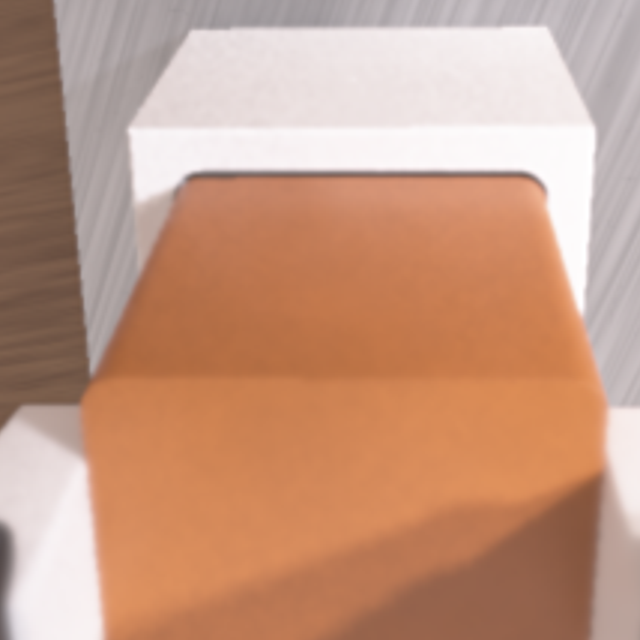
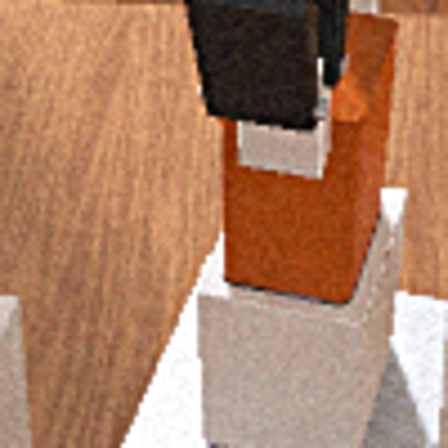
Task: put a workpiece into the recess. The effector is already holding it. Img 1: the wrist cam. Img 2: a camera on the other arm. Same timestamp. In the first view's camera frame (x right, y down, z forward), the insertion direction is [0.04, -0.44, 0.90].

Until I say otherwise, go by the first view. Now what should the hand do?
It's lined up and straight, so push it straight in.
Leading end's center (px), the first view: (360, 312)
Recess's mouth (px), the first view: (360, 308)
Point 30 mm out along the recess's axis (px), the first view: (353, 424)
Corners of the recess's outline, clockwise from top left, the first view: (170, 170), (550, 169), (536, 435), (187, 433)
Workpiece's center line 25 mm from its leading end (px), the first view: (354, 408)
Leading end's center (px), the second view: (305, 236)
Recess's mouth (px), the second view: (305, 239)
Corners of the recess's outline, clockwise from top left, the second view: (265, 177), (386, 198), (349, 309), (218, 283)
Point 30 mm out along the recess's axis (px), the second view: (308, 143)
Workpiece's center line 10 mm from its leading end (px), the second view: (306, 205)
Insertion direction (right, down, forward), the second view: [0.02, 0.71, 0.71]
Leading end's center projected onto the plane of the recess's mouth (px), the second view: (305, 239)
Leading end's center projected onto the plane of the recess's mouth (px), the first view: (360, 308)
